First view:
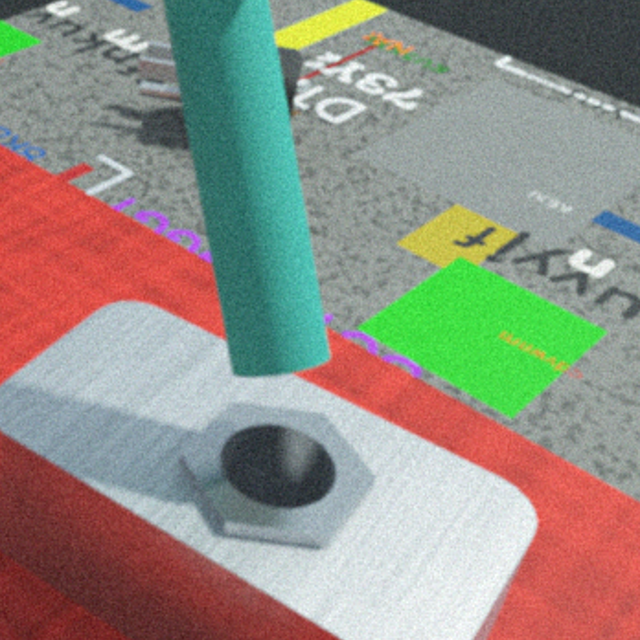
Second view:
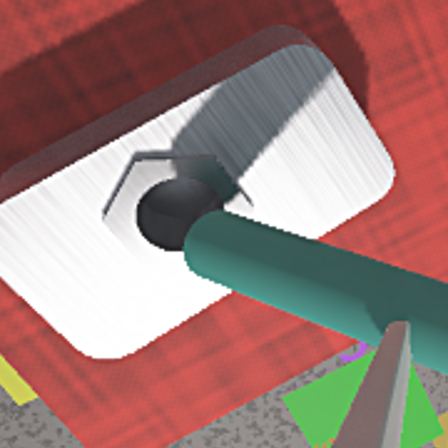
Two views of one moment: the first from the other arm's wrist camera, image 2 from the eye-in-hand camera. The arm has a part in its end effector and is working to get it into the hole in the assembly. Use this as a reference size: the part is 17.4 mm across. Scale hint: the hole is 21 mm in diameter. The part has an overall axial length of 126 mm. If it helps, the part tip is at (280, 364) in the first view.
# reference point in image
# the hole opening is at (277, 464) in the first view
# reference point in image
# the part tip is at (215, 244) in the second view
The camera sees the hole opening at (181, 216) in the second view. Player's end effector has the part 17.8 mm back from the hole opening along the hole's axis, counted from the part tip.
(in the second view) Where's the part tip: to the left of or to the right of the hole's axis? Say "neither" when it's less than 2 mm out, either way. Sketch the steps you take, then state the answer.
Tip at (215, 244), hole at (181, 216)
Gap along the axis ≈ 17.8 mm
Pushed straight in, it lands at (211, 218)
Its miss has a component of 29.1 px to the right
Scale that way ≈ 4.25 px/mm
Offset = 29.1 / 4.25 = 6.8 mm
Answer: right

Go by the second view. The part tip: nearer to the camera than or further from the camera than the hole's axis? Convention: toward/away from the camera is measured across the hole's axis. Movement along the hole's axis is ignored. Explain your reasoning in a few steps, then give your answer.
The second view: tip at (215, 244), hole at (181, 216)
The first view: tip at (280, 364), hole at (277, 464)
Let g be the gap along the axis, d the offset away from the second view's camera, and s the offset to the right in the second view
s ≈ 6.9 mm
In the second view it looks 7.6 mm out along the axis: 0.36 g + 0.93 d - 0.04 s = 7.6
In the first view it looks 17.1 mm out along the axis: 0.71 g + 0.46 d + 0.53 s = 17.1
Solving: g = 17.9 mm, d = 1.5 mm
Answer: further

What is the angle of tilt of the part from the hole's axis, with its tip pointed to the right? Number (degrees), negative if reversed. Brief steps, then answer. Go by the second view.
Tip at (215, 244)
50 mm back along its center line: (367, 299)
If it were straight, that would be at (233, 345)
The difference has a component of 142.3 px to the right
At about 5.19 px/mm, that's 142.3 / 5.19 = 27.4 mm
Its back end leans asin(27.4 / 50) = 33° that way, so its tip points to the left
Answer: -33
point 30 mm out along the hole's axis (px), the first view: (306, 336)
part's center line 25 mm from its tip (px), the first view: (255, 224)
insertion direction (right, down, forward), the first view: [-0.05, 0.79, 0.61]
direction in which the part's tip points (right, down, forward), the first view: [0.19, 0.97, 0.13]
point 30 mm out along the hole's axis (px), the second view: (185, 262)
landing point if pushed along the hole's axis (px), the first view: (265, 437)

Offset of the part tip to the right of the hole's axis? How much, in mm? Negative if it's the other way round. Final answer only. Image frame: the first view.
-3.2

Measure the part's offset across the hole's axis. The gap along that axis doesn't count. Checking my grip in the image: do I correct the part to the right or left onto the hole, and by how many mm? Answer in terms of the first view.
Right, 3.2 mm
